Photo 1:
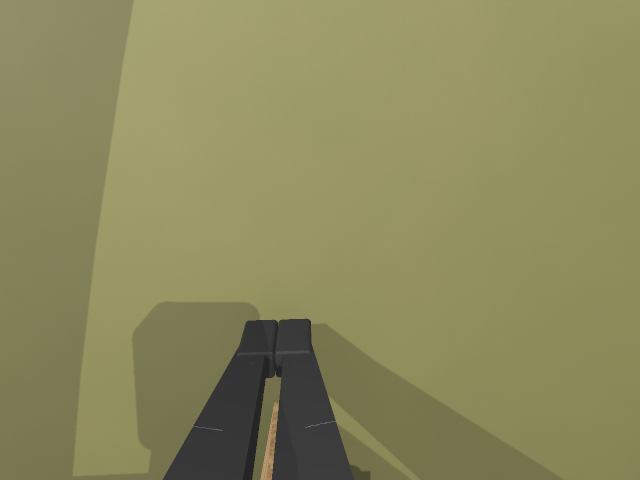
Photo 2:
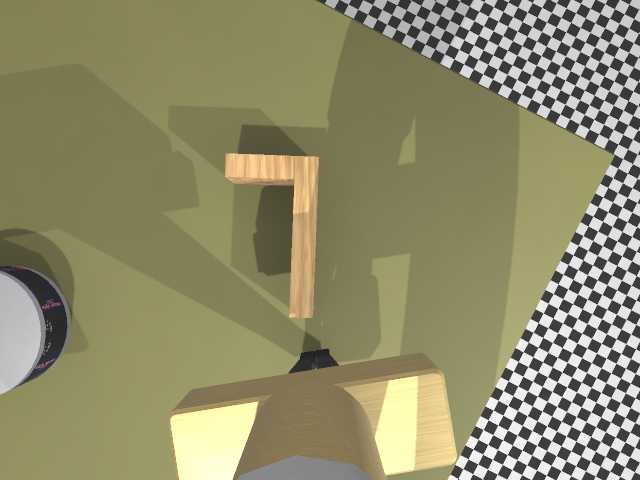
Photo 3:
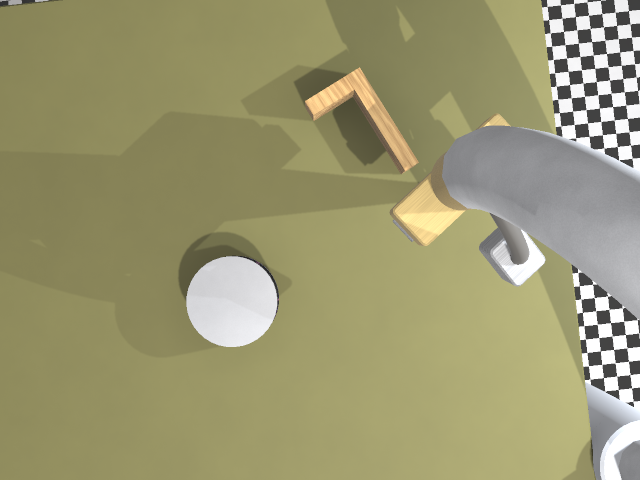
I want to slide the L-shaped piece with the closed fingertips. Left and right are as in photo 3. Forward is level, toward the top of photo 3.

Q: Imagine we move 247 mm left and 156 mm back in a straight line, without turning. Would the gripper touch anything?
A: Yes.
